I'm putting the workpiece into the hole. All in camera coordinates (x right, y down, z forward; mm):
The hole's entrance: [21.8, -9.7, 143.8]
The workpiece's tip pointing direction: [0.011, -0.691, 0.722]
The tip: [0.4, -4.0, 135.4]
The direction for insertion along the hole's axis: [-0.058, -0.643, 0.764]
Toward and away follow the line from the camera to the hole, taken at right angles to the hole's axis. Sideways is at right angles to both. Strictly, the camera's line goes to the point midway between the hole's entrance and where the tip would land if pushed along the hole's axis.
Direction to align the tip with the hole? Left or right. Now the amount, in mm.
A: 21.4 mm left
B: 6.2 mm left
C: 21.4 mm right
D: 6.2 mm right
C
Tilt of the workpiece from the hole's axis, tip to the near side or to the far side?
Near side
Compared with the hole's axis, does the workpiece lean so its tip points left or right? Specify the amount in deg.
Right, 5°
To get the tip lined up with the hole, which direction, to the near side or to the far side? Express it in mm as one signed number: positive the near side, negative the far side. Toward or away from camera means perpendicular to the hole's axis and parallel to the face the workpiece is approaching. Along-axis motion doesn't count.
-5.4
